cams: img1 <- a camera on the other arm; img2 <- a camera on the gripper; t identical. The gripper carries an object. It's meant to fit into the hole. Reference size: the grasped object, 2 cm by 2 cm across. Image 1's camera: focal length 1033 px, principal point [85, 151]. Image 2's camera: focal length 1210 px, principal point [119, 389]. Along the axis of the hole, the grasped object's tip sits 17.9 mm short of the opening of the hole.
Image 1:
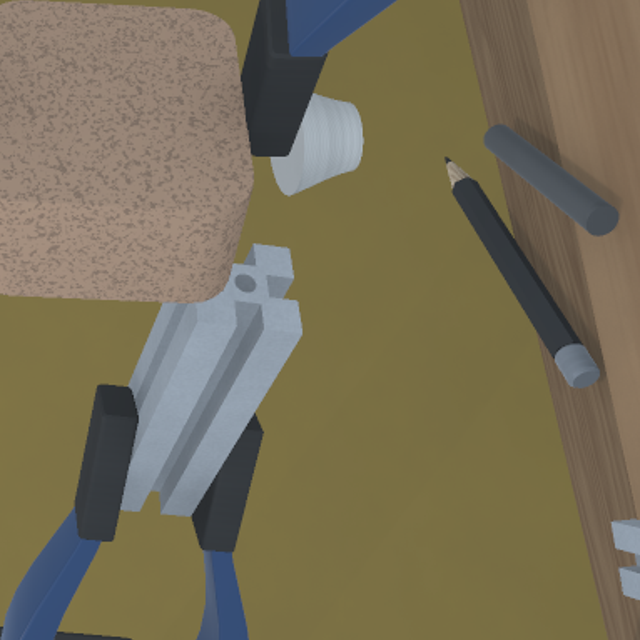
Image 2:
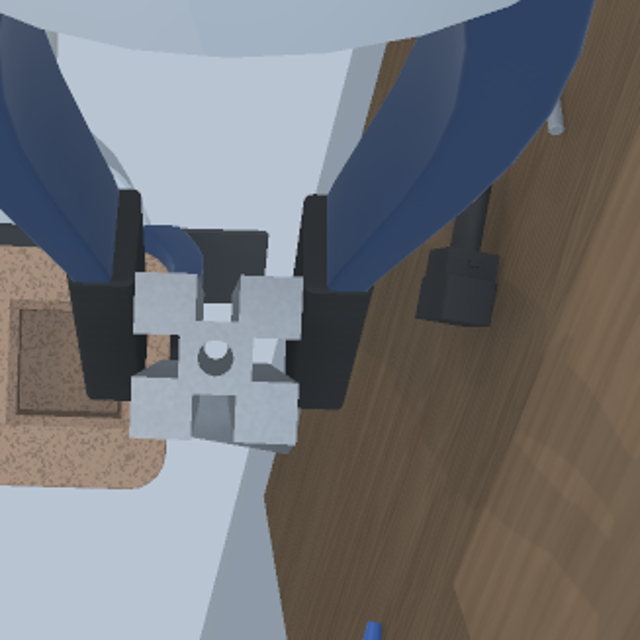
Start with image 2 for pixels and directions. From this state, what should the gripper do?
Swing the object's tail end 7.4° to the right, pivoting on its tip. Move the object 0.0267 m to the left and 0.0036 m toward the bottom of the picture. Then slide it straight in.
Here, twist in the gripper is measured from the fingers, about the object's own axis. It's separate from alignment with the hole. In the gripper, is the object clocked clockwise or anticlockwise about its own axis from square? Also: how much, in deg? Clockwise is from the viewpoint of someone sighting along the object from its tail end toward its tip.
0.0°
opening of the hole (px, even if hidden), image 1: [112, 196]
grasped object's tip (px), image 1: [245, 283]
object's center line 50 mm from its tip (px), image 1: [179, 413]
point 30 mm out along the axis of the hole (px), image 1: [101, 294]
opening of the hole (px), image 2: [71, 364]
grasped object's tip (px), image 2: [216, 347]
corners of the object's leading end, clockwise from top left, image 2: [164, 291], [272, 295], [267, 403], [160, 398]
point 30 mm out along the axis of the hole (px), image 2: [72, 369]
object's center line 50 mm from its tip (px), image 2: [215, 353]
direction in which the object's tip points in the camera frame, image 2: [0.08, -0.05, 1.00]
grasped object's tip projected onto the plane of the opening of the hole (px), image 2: [204, 345]
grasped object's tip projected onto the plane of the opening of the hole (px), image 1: [262, 222]
